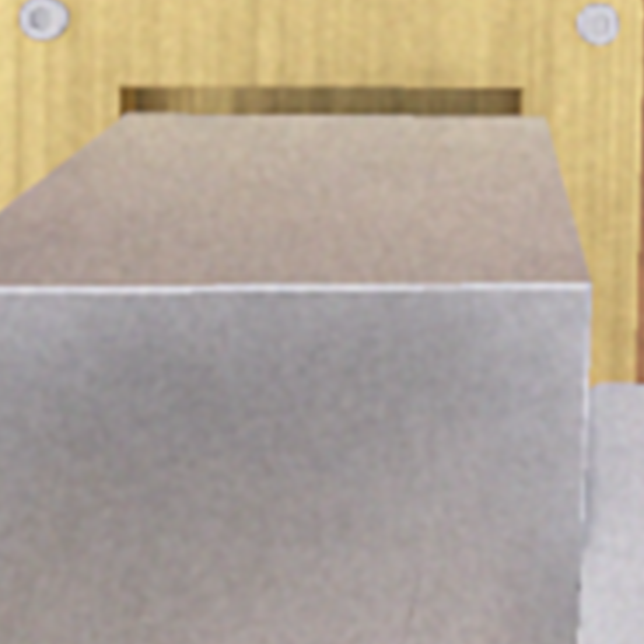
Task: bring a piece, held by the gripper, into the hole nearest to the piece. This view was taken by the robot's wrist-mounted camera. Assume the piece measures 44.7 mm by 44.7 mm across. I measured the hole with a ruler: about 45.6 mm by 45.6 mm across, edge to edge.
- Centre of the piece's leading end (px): (338, 312)
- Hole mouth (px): (324, 282)
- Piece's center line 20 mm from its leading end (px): (312, 402)
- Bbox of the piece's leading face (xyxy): [127, 113, 545, 506]
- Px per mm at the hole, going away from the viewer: 8.6
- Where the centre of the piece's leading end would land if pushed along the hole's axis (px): (343, 295)
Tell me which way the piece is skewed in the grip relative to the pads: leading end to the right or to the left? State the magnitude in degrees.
6 degrees left
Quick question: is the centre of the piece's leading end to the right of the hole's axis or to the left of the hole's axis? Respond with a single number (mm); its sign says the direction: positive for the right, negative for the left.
3
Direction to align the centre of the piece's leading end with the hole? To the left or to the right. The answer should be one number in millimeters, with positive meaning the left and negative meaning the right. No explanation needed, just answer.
3
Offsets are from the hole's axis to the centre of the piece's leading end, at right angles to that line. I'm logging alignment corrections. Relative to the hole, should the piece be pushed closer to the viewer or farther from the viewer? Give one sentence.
It should be pushed closer to the viewer.
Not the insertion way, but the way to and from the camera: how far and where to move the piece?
1 mm closer to the camera
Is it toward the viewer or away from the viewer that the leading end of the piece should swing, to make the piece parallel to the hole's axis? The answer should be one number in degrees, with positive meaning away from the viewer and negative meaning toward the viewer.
5
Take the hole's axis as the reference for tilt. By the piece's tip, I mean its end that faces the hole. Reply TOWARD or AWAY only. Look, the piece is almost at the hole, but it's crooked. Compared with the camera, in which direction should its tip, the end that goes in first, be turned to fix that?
AWAY
